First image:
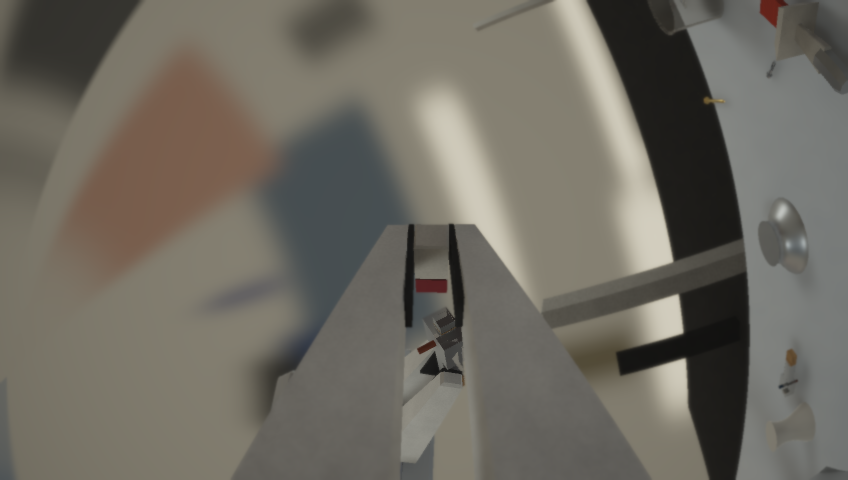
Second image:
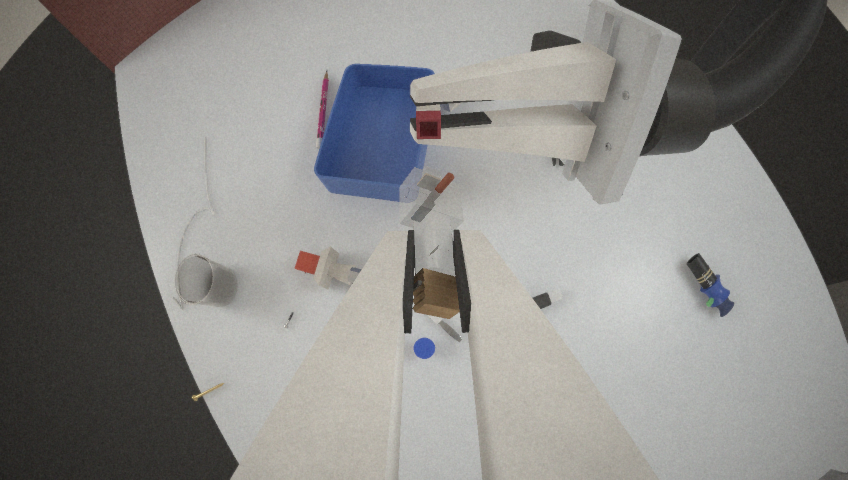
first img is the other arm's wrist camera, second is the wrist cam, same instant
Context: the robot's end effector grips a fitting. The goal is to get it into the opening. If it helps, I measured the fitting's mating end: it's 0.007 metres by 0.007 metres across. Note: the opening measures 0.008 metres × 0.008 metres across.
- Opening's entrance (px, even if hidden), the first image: (432, 281)
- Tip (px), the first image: (443, 319)
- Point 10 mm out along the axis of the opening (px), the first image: (432, 296)
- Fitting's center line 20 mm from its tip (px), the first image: (447, 343)
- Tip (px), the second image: (428, 173)
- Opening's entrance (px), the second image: (428, 129)
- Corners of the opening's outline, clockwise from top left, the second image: (419, 121), (437, 121), (437, 136), (420, 136)
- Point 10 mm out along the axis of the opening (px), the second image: (429, 141)
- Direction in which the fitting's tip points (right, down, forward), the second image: [-0.04, -0.81, 0.58]
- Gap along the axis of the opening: 27.1 mm
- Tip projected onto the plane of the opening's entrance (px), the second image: (427, 138)
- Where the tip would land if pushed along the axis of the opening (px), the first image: (444, 279)
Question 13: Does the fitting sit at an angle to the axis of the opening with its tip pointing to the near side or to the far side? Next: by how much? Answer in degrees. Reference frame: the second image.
6.3° to the near side
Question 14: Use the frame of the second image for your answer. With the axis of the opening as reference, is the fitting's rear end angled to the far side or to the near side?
Far side
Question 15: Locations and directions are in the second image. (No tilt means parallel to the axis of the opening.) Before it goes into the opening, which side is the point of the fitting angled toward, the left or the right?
It's angled toward the left.
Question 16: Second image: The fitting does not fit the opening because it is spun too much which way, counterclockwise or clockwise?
clockwise
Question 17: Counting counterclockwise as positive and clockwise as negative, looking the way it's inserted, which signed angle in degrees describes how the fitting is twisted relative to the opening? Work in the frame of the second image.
-30.7°
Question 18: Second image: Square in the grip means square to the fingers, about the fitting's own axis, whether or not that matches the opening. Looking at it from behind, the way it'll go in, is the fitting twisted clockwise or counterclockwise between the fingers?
clockwise
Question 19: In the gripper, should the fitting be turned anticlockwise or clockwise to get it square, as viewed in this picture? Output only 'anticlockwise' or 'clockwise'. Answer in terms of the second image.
anticlockwise
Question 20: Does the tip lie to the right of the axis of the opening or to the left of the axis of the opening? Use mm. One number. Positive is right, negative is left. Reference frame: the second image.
-0.7
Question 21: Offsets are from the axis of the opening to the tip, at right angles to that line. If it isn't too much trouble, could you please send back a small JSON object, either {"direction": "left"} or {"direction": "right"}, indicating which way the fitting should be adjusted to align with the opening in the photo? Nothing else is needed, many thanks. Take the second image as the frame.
{"direction": "right"}
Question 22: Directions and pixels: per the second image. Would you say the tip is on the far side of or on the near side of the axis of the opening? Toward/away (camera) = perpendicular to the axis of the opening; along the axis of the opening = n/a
Far side
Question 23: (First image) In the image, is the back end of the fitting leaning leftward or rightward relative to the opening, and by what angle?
Rightward, 6.3°
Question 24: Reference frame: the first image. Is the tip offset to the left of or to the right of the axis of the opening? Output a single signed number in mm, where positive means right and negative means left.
4.7
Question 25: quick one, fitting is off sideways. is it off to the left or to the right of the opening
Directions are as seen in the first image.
to the right
